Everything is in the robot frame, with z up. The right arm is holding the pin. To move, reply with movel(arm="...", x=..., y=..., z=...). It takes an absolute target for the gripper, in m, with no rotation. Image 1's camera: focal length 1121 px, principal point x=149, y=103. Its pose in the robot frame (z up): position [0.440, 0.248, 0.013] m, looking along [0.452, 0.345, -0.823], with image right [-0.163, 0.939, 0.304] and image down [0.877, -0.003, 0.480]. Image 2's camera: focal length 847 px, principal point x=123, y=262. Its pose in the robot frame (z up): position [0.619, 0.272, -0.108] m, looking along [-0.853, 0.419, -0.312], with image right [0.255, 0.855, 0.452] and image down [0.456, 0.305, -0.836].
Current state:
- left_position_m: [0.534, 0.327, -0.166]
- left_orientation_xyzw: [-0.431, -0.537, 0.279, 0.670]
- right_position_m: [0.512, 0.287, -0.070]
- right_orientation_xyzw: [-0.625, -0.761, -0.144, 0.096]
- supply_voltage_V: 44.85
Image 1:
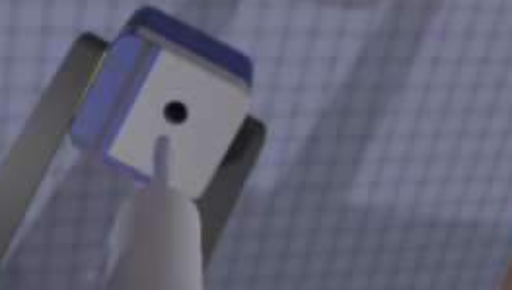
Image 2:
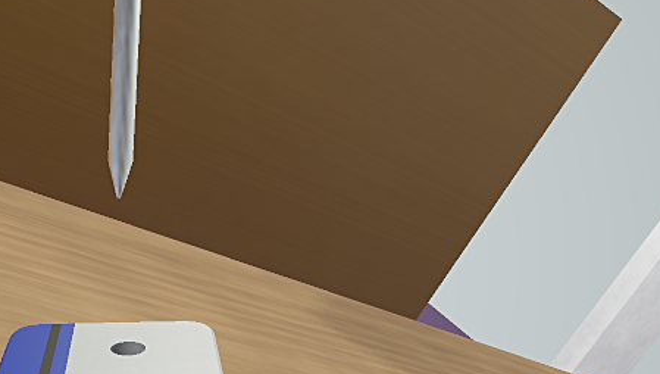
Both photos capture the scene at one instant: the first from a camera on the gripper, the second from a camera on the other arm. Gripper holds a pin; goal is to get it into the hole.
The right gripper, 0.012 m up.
movel(arm="right", x=0.512, y=0.287, z=-0.058)

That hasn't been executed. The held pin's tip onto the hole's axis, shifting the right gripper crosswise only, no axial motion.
movel(arm="right", x=0.513, y=0.287, z=-0.070)

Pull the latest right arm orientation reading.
[-0.625, -0.761, -0.144, 0.096]
